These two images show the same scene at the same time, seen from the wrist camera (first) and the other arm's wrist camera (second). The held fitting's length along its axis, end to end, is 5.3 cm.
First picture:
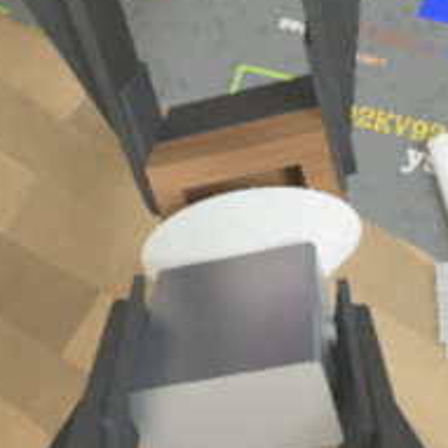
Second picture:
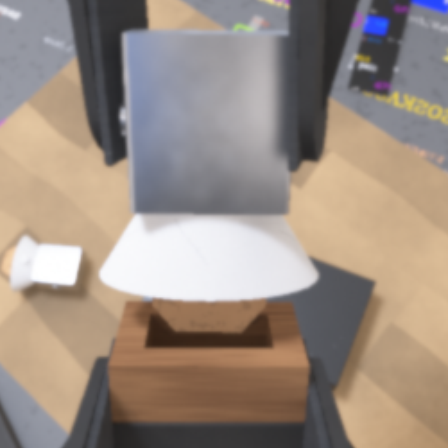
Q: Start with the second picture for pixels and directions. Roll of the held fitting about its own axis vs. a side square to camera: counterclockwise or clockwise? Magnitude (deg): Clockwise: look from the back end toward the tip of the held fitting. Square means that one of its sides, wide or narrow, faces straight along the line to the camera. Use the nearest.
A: 0 deg
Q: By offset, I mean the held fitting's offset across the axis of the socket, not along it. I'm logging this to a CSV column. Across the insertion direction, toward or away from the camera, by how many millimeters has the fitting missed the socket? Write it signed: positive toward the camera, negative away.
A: -2
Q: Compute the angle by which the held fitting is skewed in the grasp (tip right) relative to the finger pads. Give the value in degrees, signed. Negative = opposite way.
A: -3
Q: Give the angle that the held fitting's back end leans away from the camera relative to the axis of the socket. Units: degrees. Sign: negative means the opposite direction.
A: 0
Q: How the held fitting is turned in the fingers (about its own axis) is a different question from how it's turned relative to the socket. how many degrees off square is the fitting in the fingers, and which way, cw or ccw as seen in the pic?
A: 16° ccw
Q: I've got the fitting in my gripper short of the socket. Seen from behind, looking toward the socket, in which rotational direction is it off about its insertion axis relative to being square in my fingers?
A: Counter-clockwise
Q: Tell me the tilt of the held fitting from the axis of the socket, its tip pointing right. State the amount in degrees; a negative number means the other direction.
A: 0
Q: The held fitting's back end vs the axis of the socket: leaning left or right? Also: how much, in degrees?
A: 0 deg
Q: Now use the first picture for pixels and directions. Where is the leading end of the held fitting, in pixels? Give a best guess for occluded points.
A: (252, 214)
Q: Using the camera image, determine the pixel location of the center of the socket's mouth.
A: (248, 205)
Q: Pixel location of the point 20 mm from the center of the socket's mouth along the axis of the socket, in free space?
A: (243, 263)
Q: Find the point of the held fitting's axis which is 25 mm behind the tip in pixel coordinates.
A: (245, 292)
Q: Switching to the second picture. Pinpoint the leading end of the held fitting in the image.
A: (208, 324)
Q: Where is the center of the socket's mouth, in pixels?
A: (209, 330)
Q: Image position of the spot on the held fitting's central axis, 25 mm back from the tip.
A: (209, 199)
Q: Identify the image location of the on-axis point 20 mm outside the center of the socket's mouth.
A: (209, 231)
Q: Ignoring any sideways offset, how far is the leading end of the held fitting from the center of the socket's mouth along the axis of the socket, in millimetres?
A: 0 mm
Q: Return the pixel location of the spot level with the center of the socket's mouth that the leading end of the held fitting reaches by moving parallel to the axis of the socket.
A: (208, 324)
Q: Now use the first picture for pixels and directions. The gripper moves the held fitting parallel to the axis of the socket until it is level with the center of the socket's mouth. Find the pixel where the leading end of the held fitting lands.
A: (252, 214)
